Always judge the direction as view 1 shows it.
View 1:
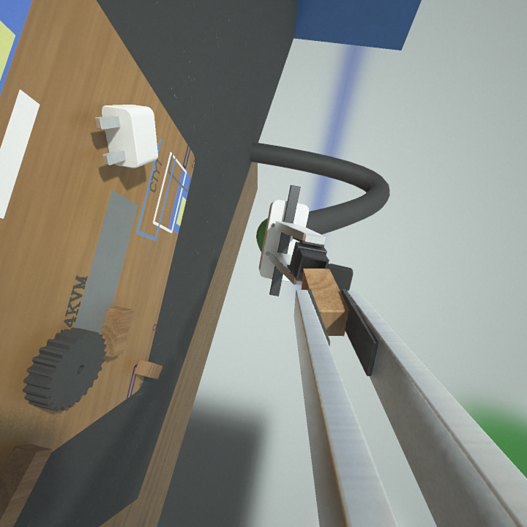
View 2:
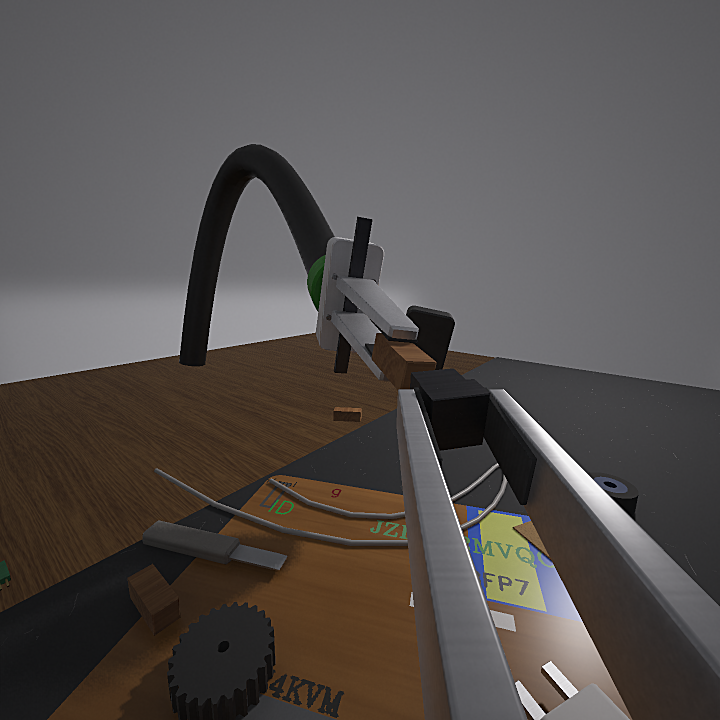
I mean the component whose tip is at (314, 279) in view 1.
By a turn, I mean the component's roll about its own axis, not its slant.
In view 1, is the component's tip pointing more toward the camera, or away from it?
away
